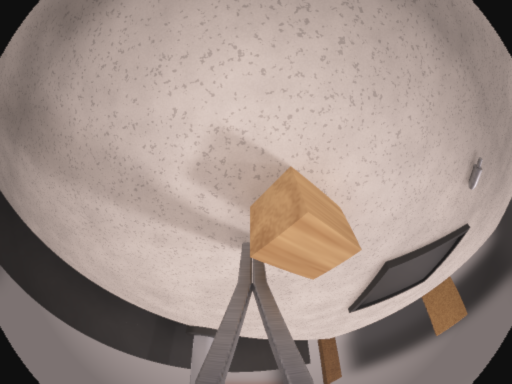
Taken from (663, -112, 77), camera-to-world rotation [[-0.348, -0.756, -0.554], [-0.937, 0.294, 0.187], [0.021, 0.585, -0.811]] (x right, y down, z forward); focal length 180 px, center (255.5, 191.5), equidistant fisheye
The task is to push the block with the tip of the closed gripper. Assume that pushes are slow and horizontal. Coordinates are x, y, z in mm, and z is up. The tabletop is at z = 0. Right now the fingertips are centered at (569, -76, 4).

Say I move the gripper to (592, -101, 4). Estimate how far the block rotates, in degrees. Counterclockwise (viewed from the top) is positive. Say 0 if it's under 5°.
-17

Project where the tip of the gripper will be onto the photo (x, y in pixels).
(278, 217)

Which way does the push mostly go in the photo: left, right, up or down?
up

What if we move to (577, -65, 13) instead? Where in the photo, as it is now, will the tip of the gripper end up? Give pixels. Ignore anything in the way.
(230, 256)

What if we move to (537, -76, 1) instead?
(266, 266)

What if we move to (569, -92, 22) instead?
(277, 266)
